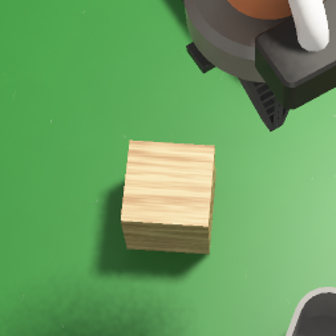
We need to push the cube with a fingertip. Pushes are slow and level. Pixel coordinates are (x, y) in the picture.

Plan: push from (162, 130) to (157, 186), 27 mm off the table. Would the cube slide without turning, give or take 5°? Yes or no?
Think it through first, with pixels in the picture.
In the picture, it goes mostly down.
The center of mass is at (170, 198).
The push's line passes left of the center of mass.
Pushing down, left of the center of mass, turns it counterclockwise.
Answer: No
